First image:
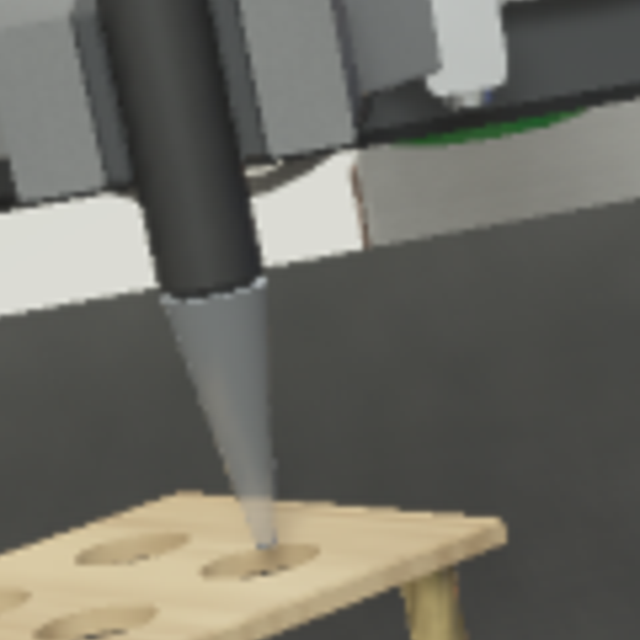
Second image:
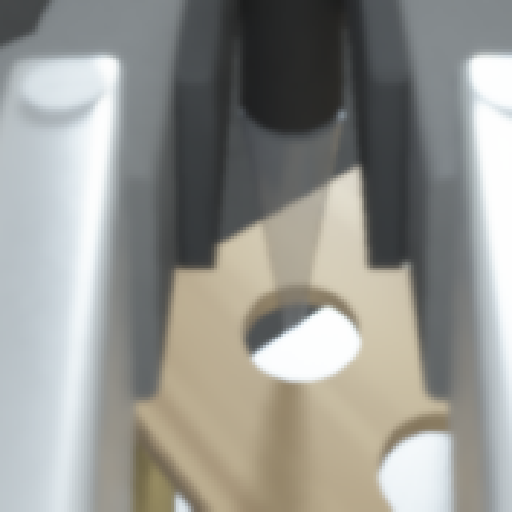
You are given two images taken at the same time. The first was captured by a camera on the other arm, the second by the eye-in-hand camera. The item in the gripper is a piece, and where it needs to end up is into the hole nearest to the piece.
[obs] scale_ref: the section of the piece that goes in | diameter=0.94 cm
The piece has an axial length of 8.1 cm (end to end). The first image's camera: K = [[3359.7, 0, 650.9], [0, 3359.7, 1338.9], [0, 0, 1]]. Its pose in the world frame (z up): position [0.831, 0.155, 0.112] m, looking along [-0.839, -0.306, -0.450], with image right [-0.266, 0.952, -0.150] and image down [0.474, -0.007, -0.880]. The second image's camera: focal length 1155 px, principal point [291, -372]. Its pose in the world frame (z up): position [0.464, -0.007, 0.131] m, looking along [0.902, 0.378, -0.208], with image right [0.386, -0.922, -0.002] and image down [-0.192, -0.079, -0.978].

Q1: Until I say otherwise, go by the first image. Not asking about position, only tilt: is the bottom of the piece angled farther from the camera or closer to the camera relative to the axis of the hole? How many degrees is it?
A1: 0°

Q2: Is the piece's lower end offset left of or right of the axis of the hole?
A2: right
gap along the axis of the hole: 1.2 mm
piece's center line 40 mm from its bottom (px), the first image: [171, 84]

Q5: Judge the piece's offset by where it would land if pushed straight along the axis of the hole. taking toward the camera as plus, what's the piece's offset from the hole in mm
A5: -0.6 mm

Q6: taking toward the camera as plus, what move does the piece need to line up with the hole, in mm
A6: +0.6 mm
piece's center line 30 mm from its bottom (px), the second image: [291, 37]
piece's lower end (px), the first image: [266, 545]
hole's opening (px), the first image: [260, 561]
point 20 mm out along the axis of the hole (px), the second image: [300, 144]
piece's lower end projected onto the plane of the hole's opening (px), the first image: [269, 558]
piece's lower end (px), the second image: [291, 324]
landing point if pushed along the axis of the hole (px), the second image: [291, 334]
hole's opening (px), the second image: [300, 329]
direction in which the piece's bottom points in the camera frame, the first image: [0.15, 0.88, 0.46]
